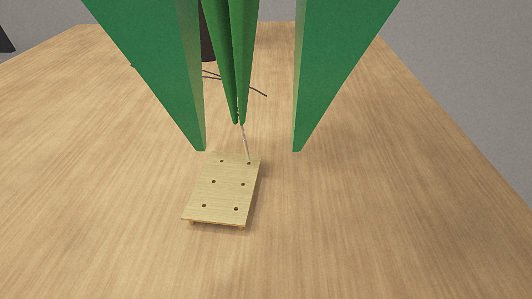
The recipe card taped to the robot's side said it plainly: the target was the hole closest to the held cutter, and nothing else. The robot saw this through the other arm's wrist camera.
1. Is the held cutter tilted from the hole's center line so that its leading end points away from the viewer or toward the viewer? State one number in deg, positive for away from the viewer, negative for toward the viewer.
-2

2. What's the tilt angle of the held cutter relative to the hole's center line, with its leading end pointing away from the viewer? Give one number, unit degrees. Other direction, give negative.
-2

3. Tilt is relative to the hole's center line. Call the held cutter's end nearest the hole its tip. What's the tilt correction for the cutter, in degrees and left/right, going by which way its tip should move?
5° left

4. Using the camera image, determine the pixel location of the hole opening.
(248,163)

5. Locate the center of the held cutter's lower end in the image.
(248,159)

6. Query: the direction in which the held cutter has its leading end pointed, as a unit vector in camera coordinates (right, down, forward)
[0.11, 0.78, 0.62]

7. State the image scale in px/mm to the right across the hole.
1.0

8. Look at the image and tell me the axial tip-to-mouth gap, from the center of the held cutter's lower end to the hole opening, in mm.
5 mm

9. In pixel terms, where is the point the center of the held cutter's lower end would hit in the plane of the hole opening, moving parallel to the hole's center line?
(248,163)
